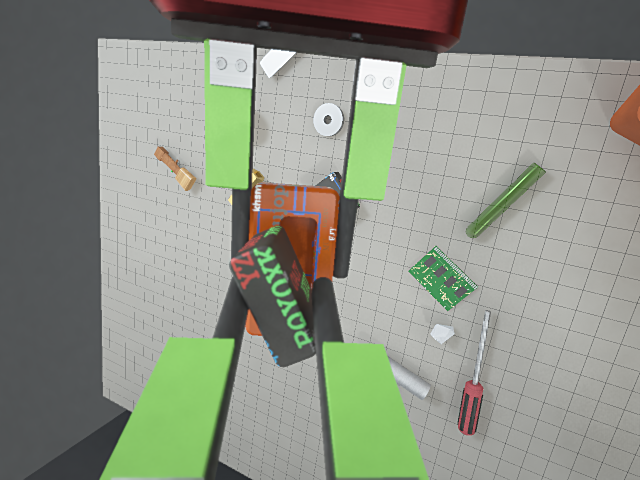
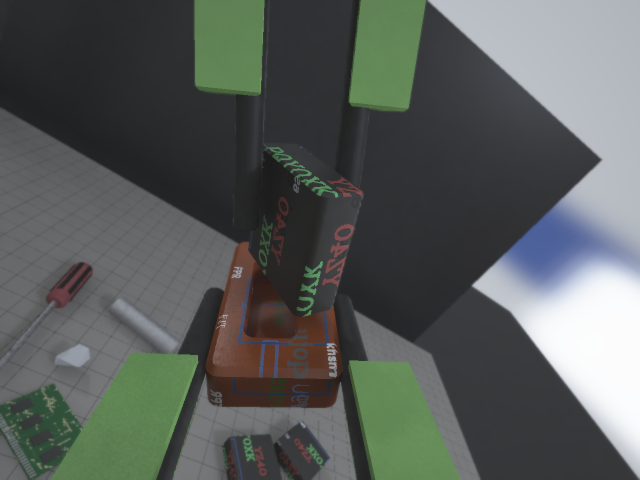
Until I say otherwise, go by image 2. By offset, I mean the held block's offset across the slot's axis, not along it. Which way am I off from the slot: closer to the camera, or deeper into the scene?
Deeper into the scene.
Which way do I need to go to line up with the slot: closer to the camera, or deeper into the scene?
Closer to the camera.
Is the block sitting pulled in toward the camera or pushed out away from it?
Pushed out away from the camera, 2.8 mm.
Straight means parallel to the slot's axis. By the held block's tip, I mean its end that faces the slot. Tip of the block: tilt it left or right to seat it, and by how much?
Right by 5°
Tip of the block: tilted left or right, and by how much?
Left by 5°
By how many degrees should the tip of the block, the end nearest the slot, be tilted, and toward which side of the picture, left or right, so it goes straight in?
5° to the right
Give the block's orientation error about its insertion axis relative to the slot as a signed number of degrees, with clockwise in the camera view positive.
-27°
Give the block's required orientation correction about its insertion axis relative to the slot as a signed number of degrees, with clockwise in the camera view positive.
27°
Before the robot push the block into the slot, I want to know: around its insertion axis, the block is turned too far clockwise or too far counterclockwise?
Too far counterclockwise
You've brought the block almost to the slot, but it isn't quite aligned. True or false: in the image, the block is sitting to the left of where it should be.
False
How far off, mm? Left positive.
-4.8 mm
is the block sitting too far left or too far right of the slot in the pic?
too far right
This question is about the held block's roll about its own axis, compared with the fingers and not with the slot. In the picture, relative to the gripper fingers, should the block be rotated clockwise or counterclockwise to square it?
It should be rotated clockwise.
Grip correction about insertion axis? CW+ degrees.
+27°
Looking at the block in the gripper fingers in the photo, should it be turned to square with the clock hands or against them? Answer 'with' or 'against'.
with
